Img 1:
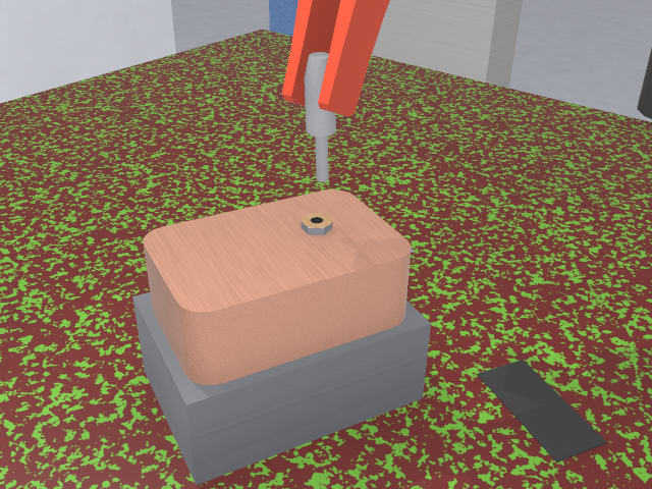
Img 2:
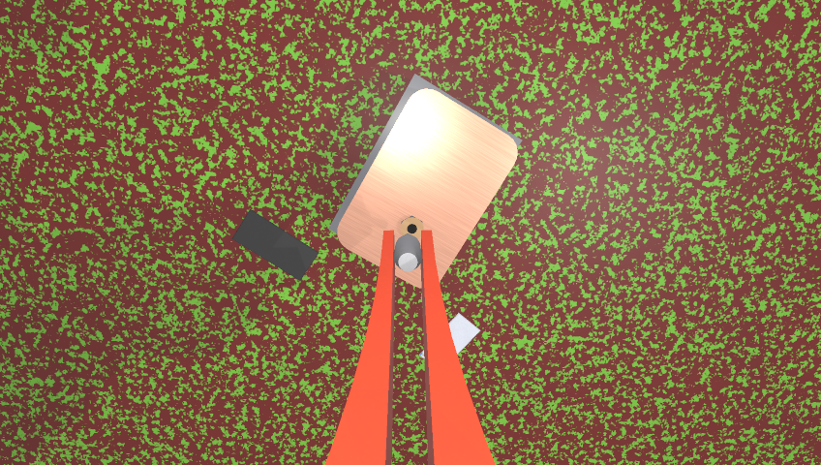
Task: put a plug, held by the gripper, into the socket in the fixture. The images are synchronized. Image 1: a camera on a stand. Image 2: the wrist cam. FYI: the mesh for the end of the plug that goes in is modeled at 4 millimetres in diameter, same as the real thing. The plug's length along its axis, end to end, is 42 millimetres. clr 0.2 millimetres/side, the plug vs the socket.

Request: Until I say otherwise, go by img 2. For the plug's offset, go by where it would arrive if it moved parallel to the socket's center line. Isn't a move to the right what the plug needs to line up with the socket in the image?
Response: Yes
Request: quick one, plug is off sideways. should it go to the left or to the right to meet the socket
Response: to the right
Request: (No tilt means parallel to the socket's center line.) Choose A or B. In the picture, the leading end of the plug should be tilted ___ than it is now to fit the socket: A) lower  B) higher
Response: B
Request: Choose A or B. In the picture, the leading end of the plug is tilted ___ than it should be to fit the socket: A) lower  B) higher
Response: A
